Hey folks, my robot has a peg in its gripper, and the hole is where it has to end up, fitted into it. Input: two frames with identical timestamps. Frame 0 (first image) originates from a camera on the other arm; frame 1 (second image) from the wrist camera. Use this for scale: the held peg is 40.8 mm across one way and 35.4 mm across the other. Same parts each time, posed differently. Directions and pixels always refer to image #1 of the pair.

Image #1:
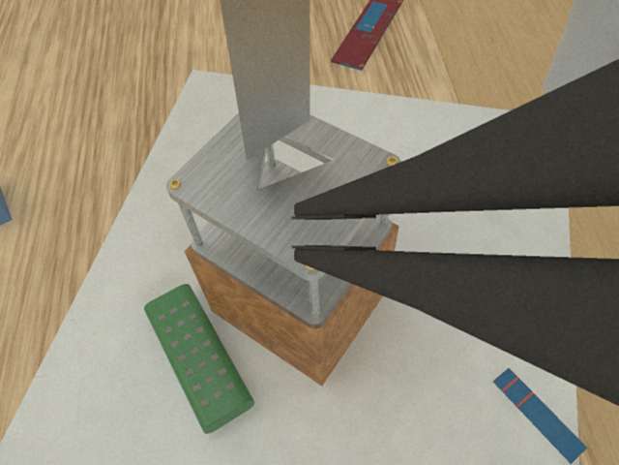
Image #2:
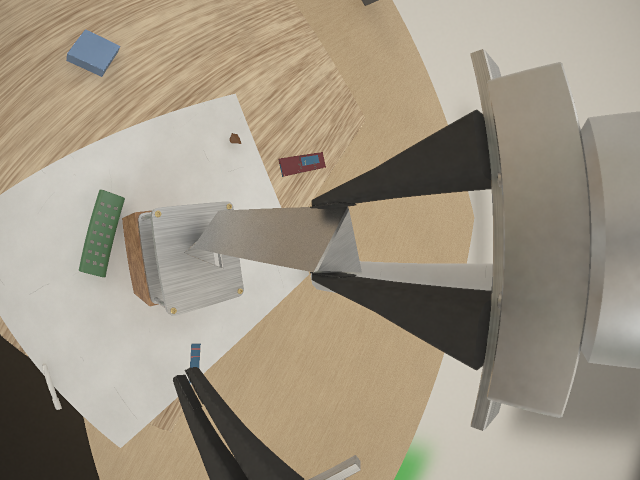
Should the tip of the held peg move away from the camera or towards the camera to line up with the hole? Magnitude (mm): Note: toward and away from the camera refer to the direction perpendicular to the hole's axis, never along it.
6.4 mm towards
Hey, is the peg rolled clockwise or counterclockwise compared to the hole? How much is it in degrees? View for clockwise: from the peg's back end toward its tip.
15° counterclockwise
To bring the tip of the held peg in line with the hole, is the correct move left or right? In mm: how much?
8.9 mm right
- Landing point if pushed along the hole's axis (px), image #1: (268, 150)

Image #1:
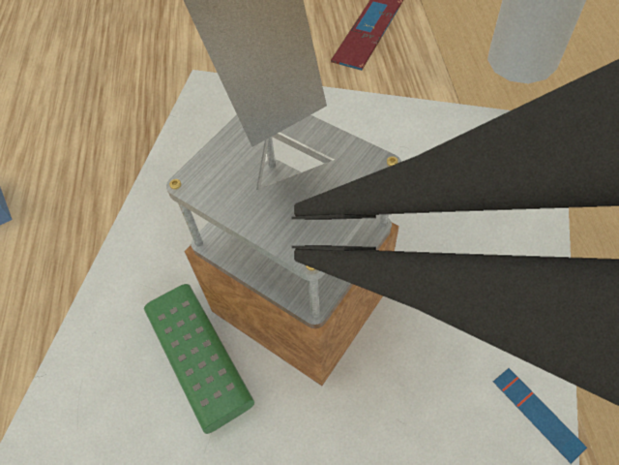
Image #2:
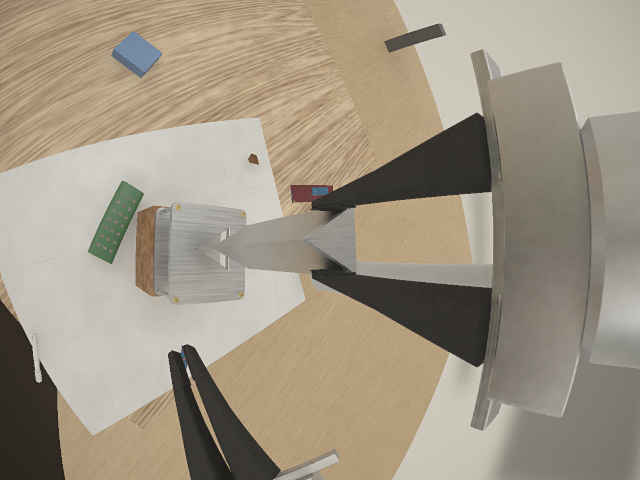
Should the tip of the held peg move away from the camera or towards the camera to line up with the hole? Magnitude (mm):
2.4 mm towards
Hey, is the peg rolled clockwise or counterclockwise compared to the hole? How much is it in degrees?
2° counterclockwise
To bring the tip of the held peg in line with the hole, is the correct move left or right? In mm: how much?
0.7 mm right
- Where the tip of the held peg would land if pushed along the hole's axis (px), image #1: (284, 154)

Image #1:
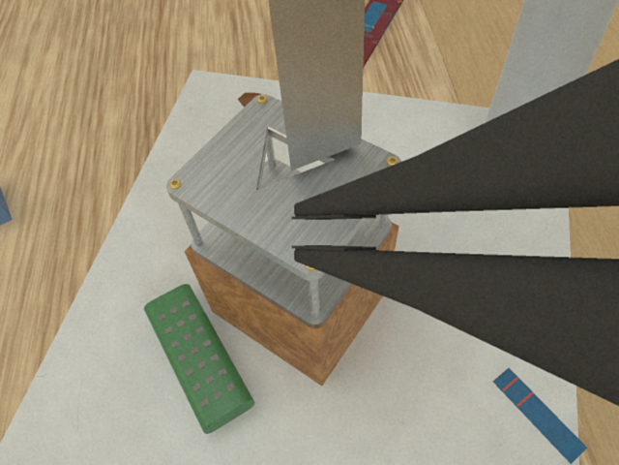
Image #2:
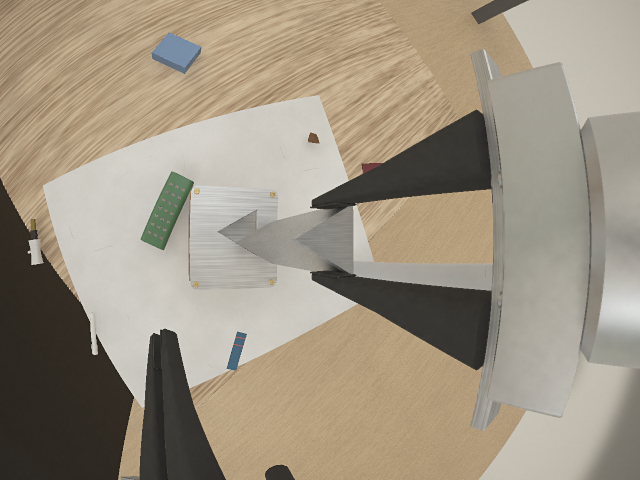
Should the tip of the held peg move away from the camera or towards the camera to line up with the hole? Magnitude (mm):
5.6 mm towards
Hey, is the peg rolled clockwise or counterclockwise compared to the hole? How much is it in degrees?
0°
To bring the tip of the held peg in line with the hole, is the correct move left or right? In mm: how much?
17.1 mm left
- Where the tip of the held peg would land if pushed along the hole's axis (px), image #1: (317, 147)
